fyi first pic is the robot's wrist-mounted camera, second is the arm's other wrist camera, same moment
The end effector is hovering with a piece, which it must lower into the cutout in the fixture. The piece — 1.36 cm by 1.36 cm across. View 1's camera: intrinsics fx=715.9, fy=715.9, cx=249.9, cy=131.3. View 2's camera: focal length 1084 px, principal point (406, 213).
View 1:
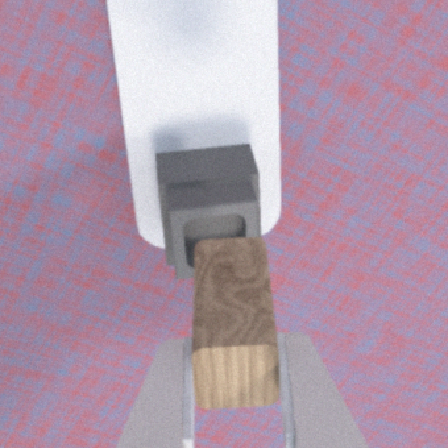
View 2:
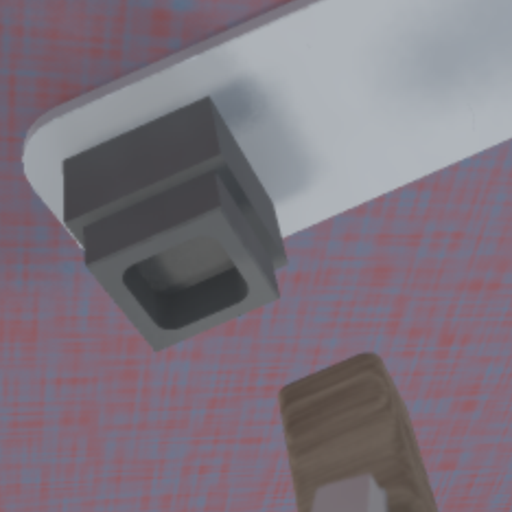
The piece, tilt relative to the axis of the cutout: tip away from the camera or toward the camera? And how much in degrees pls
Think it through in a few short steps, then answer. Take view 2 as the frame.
If it were straight, the piece would be seen about 51° from end-on
It's seen about 45° from end-on
Its back end leans 51 - 45 = 6° toward the camera, so its tip points away from the camera
=> away, 6°
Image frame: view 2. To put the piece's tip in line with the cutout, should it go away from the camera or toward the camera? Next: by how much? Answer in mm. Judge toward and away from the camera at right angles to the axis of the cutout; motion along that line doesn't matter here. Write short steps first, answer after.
View 2: tip at (344, 404), cutout at (187, 284)
View 1: tip at (231, 266), cutout at (215, 241)
Let g be the gap along the axis, d the offset away from view 2's camera, and s the offset to the right in view 2
s ≈ 17.4 mm
In view 2 it looks 17.6 mm out along the axis: 0.69 g + 0.72 d - 0.06 s = 17.6
In view 1 it looks 2.1 mm across the axis (right is positive): 0.93 d + 0.36 s = 2.1
Solving: g = 31.7 mm, d = -4.5 mm
=> away, 4.5 mm
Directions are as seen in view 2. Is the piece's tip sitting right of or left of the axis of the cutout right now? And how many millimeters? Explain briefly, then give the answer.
Tip at (344, 404), cutout at (187, 284)
Gap along the axis ≈ 31.9 mm
Pushed straight in, it lands at (300, 238)
Its miss has a component of 119.8 px right
Scale that way ≈ 6.88 px/mm
Offset = 119.8 / 6.88 = 17.4 mm
=> right, 17.4 mm
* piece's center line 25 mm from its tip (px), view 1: (235, 366)
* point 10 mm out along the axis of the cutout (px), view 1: (220, 268)
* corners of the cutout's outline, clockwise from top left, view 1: (182, 220), (245, 212), (247, 262), (187, 270)
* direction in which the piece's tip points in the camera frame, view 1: [-0.05, -0.48, 0.88]
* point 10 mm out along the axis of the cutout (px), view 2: (194, 333)
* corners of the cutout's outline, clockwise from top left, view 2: (114, 272), (211, 230), (255, 295), (164, 335)
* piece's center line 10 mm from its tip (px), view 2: (358, 463)
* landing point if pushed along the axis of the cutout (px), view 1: (213, 179)
